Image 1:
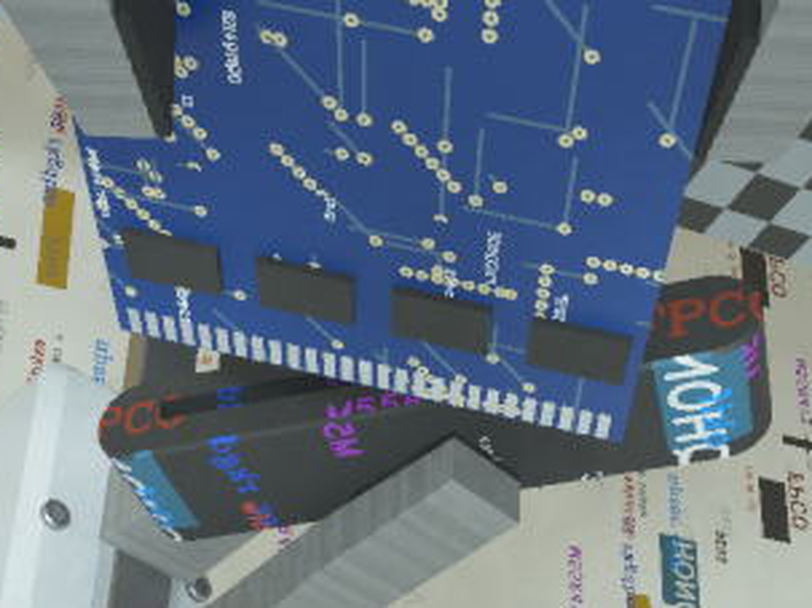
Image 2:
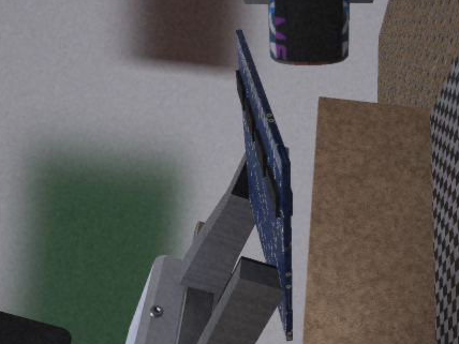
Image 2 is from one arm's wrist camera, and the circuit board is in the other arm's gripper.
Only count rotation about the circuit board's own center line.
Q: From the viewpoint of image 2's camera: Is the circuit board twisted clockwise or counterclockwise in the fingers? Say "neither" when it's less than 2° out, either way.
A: counterclockwise

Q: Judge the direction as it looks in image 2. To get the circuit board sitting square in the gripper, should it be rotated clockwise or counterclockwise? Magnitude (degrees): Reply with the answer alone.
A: clockwise, 13°

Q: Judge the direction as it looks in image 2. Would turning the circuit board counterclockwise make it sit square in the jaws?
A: no

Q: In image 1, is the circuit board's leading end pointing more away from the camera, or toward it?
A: away

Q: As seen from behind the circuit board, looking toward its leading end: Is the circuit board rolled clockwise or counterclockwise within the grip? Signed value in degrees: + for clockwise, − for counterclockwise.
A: 13
